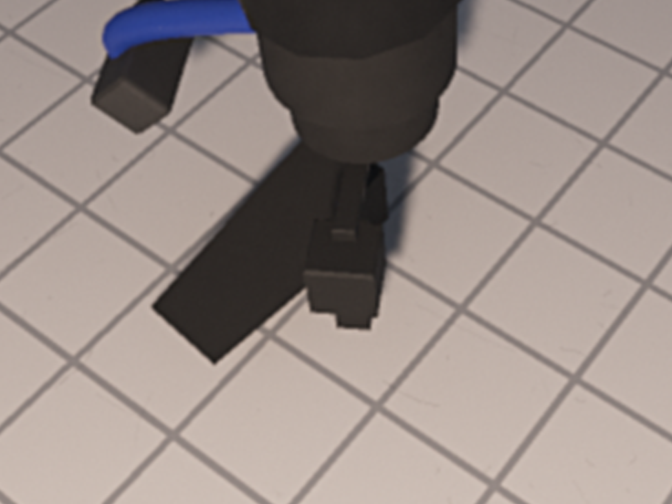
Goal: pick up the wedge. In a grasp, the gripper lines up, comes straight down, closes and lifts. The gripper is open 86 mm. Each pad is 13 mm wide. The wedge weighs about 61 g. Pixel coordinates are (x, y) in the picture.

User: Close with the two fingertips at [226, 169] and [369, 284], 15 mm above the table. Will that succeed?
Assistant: Yes.
